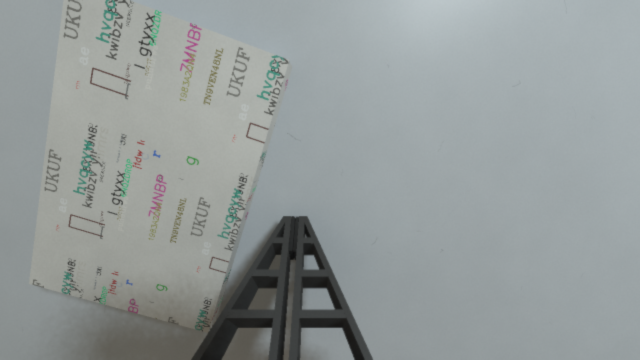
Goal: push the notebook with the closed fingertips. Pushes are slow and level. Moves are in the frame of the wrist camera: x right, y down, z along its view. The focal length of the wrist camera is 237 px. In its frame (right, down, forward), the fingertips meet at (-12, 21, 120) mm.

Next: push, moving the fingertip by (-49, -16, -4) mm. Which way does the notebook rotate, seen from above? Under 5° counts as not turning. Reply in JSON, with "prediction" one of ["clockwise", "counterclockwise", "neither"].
{"prediction": "neither"}

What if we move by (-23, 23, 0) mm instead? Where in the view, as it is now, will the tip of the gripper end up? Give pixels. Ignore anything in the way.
(251, 266)

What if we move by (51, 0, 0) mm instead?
(396, 221)

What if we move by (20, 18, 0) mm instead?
(334, 257)
